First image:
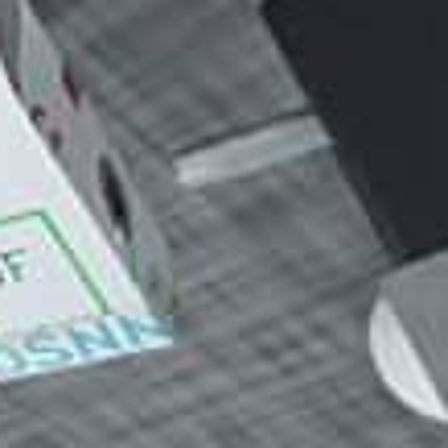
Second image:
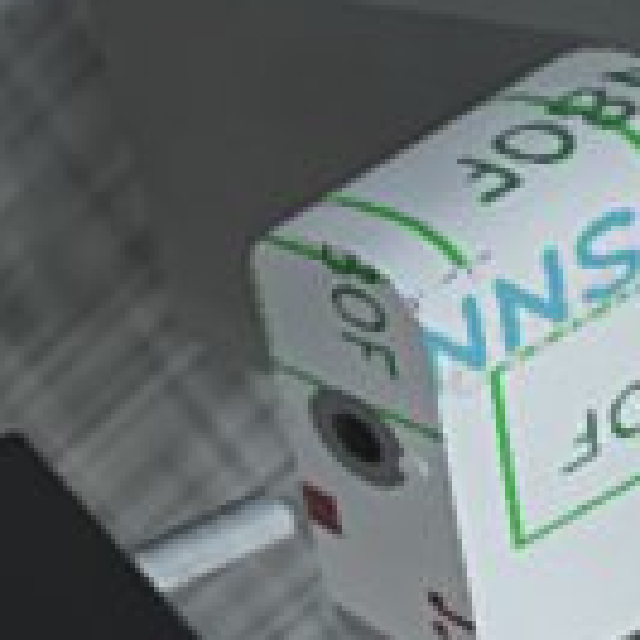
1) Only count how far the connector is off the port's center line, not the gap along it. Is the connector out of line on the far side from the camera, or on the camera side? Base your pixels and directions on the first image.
On the camera side, 1.7 mm.
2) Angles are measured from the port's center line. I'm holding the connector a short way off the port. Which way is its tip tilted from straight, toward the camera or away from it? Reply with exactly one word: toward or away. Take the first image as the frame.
toward
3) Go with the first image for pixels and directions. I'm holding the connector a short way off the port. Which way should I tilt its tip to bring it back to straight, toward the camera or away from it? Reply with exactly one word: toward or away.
away
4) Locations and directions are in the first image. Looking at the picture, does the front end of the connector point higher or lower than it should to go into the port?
lower
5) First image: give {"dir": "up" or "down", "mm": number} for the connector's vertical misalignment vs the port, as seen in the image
{"dir": "up", "mm": 0.7}
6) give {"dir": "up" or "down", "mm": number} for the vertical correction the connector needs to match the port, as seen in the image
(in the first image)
{"dir": "down", "mm": 0.7}
